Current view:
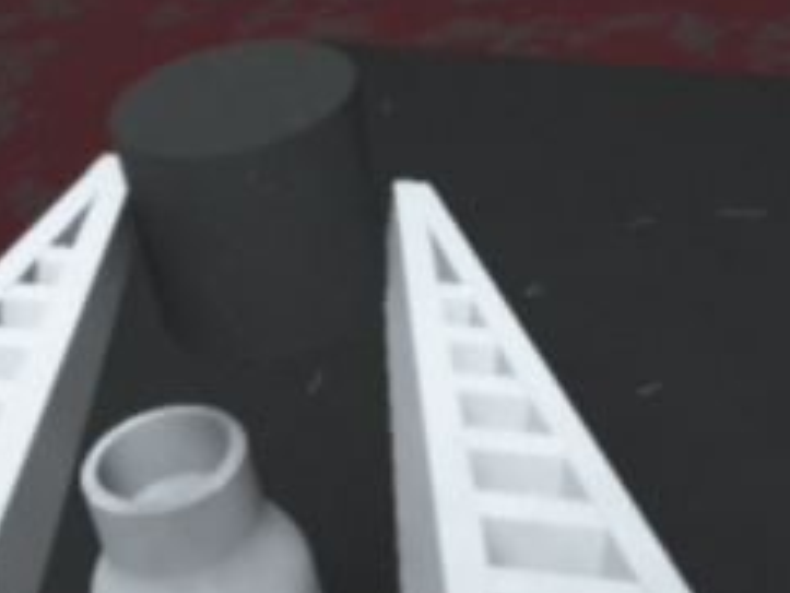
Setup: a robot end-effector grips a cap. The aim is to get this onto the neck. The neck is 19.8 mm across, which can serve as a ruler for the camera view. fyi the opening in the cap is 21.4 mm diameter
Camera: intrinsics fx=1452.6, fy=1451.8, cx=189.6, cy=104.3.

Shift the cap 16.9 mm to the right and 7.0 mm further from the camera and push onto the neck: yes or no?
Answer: No. That move goes the wrong way. Tilt the cap's back end 3° further from the camera, pivoting on its bottom. Shift the cap 16.9 mm to the left and 7.0 mm further from the camera. Then push it straight on.
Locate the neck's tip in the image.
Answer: [162, 455]
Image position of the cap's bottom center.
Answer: [275, 293]
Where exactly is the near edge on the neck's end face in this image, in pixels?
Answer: [172, 506]
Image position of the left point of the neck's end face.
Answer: [81, 478]
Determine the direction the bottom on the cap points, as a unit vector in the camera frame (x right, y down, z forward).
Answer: [0.21, 0.88, 0.42]
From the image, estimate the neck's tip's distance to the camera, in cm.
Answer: 17.4 cm
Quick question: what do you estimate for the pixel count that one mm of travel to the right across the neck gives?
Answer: 8.6
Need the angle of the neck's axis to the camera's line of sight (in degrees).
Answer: 55
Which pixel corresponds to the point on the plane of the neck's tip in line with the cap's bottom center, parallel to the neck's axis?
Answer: [315, 449]
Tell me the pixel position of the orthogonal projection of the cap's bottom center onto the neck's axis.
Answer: [117, 305]
